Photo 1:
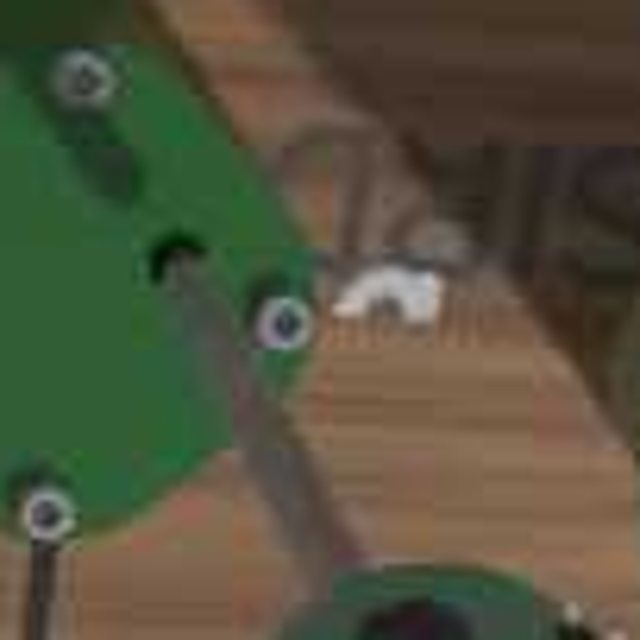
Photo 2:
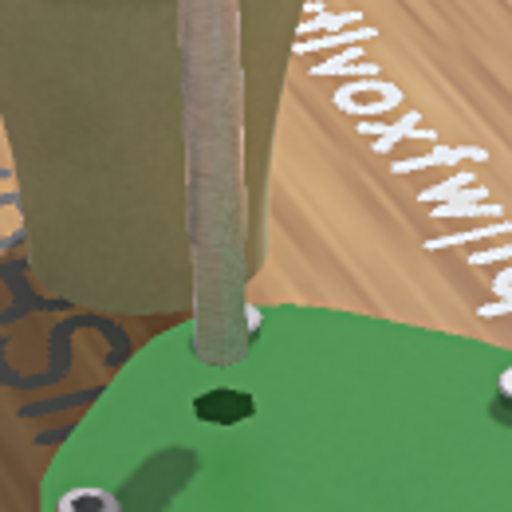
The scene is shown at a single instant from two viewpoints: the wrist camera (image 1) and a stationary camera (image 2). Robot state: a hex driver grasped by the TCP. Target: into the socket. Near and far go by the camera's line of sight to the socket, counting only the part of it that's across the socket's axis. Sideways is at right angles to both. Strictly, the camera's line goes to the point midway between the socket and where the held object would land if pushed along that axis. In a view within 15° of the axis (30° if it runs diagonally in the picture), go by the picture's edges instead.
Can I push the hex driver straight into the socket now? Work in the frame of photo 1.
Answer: Yes. It's lined up and straight, so push it straight in.
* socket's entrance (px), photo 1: [177, 260]
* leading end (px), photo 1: [186, 279]
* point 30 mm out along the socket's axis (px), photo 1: [246, 396]
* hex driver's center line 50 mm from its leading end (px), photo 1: [314, 530]
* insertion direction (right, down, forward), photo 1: [-0.04, -0.41, 0.91]
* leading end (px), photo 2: [222, 354]
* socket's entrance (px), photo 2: [224, 406]
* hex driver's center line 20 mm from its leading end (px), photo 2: [212, 112]
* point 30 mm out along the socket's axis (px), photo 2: [210, 42]
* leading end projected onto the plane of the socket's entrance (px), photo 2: [224, 406]
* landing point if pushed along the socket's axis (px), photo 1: [177, 260]
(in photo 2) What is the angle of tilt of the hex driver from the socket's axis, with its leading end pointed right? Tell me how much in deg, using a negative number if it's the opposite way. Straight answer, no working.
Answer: 0.0
